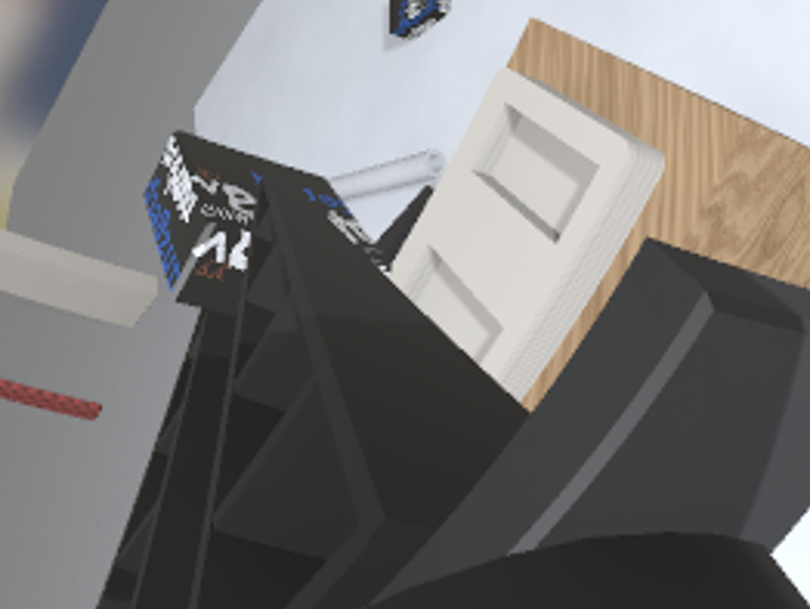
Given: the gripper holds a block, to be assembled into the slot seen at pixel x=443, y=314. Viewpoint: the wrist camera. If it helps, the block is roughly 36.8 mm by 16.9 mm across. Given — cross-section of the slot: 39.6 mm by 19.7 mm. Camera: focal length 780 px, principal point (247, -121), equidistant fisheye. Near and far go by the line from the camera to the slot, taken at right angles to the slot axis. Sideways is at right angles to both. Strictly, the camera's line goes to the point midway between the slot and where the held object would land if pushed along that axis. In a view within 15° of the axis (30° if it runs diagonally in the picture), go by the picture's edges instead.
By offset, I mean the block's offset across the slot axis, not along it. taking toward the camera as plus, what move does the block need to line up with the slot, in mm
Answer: -16.6 mm

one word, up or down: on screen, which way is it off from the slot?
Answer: up

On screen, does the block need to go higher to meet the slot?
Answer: No

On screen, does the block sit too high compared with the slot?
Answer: Yes
